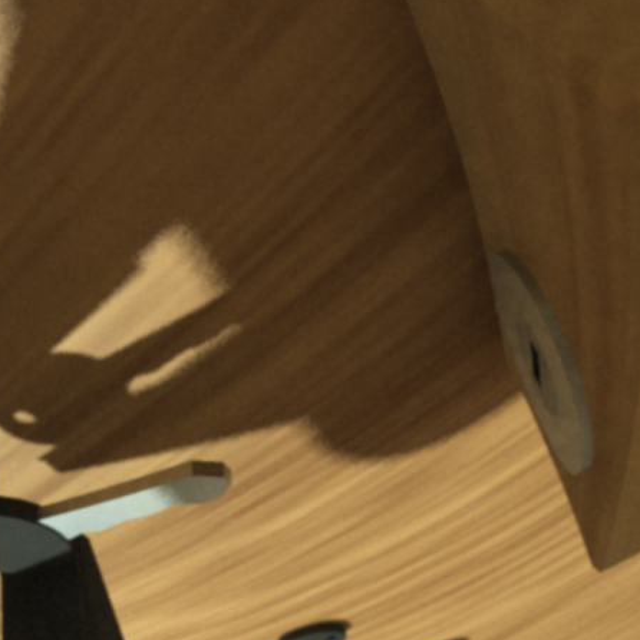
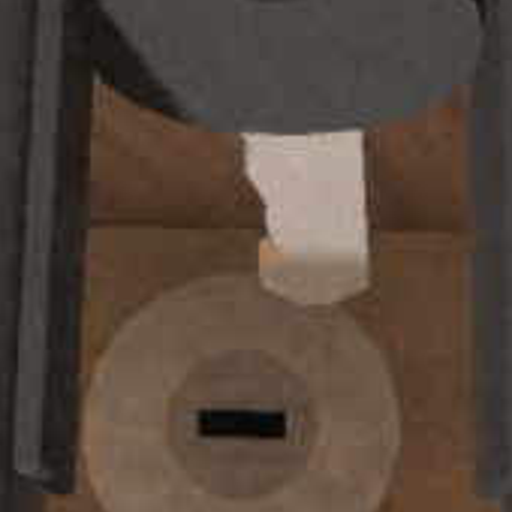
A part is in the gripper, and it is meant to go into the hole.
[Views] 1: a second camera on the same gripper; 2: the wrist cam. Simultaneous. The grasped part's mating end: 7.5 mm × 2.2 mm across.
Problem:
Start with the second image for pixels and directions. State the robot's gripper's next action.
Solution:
Swing the part's tail end 4° right and 4° down in the image, pivoting on its leading end. Shift the part 5.5 mm left and 0.5 mm up in the image. Then guide it straight in.
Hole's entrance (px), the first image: (536, 364)
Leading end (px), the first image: (227, 473)
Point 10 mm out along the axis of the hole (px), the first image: (464, 399)
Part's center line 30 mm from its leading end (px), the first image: (36, 528)
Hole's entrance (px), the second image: (241, 424)
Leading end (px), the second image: (314, 288)
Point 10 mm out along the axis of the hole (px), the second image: (239, 395)
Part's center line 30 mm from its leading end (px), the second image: (289, 78)
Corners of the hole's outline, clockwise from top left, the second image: (197, 409), (285, 410), (285, 439), (196, 438)
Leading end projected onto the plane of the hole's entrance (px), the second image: (303, 430)
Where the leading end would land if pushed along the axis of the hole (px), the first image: (535, 340)
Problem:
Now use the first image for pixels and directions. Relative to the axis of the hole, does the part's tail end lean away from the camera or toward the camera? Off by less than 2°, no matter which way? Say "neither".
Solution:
Away
